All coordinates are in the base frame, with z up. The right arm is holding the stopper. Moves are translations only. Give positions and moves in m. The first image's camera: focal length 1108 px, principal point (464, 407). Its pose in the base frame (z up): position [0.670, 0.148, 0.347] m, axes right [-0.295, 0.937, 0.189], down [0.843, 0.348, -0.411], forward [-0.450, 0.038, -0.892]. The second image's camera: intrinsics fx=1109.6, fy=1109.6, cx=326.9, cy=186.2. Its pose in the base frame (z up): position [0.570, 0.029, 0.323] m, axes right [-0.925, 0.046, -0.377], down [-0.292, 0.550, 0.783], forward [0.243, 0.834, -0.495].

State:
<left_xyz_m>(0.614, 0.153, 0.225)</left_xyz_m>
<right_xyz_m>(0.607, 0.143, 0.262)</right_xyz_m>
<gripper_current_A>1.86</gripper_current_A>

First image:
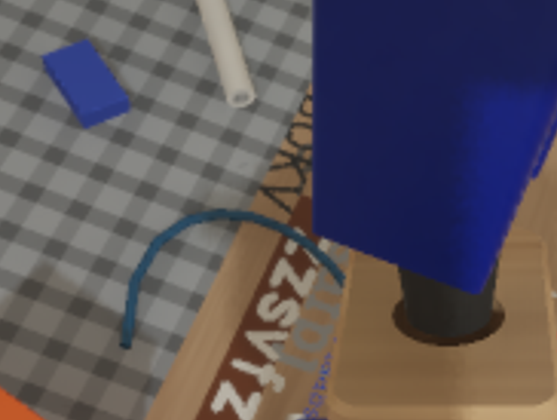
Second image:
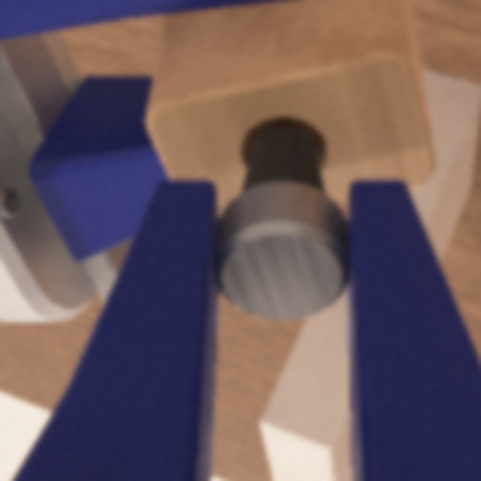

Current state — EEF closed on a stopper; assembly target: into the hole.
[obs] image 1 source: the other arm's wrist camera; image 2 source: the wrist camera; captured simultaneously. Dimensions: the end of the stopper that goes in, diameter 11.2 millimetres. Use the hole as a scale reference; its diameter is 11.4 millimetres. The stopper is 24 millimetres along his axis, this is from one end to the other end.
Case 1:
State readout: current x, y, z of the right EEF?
(0.607, 0.143, 0.262)
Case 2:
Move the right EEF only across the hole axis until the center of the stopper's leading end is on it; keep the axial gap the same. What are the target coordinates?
(0.607, 0.143, 0.262)
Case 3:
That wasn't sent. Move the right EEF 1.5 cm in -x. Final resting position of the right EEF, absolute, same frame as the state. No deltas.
(0.592, 0.143, 0.262)
